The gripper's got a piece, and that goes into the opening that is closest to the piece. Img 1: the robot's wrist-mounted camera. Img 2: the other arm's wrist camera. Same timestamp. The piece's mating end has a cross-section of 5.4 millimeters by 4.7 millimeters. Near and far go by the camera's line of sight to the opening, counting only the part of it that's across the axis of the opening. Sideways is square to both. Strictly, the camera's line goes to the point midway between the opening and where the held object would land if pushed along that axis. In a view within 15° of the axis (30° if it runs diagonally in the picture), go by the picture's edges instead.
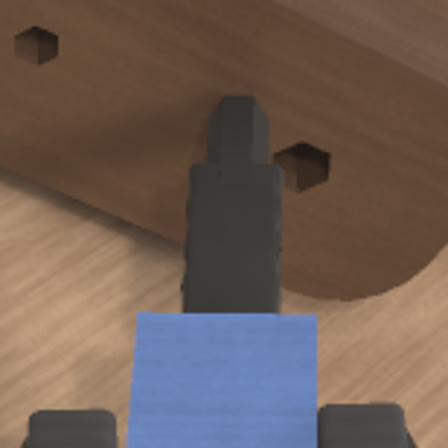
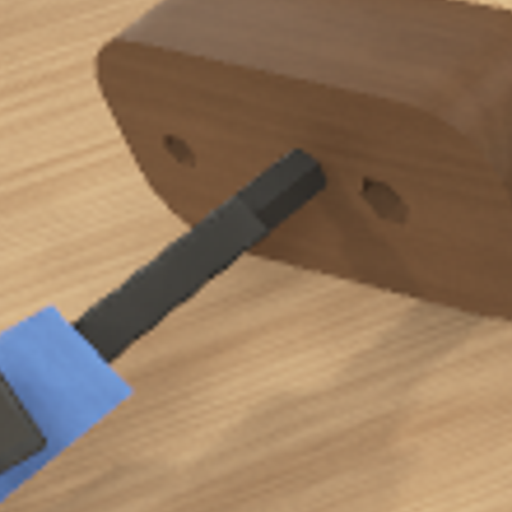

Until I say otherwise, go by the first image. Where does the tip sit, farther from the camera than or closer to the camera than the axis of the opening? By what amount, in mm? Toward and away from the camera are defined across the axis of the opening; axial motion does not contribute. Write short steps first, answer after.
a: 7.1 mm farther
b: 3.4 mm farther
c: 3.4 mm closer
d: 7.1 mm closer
The first image: tip at (238, 114), opening at (300, 167)
The second image: tip at (309, 167), opening at (384, 201)
Let g be the gap along the axis, d the offset away from the first image's camera, and s the offset to the right in the first image
s ≈ -5.0 mm
In the first image it looks -5.1 mm out along the axis: 0.66 g + 0.75 d + 0.01 s = -5.1
In the second image it looks -7.4 mm across the axis (down is positive): 1.0 d + 0.06 s = -7.4
Solving: g = 0.4 mm, d = -7.1 mm
=> d
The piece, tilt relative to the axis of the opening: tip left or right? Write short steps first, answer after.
Tip at (238, 114)
30 mm back along its center line: (228, 352)
If it were straight, that would be at (259, 363)
The difference has a component of 29.4 px left
At about 12.73 px/mm, that's 29.4 / 12.73 = 2.3 mm
Its tail end leans asin(2.3 / 30) = 4° that way, so its tip points right
=> right
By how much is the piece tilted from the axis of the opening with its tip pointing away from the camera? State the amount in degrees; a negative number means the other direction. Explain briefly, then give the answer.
If it were straight, the piece would be seen about 40° from end-on
It's seen about 37° from end-on
Its tail end leans 40 - 37 = 3° closer to the camera, so its tip points farther from the camera
=> 3
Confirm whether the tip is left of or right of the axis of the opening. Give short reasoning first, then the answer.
Tip at (238, 114), opening at (300, 167)
Gap along the axis ≈ 0.4 mm
Pushed straight in, it lands at (238, 111)
Its miss has a component of 56.1 px left
Scale that way ≈ 11.28 px/mm
Offset = 56.1 / 11.28 = 5.0 mm
=> left
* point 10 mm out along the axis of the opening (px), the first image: (308, 244)
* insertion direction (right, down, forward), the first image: [-0.05, -0.77, 0.64]
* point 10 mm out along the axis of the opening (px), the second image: (320, 263)
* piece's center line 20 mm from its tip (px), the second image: (158, 288)
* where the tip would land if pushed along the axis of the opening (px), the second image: (311, 165)
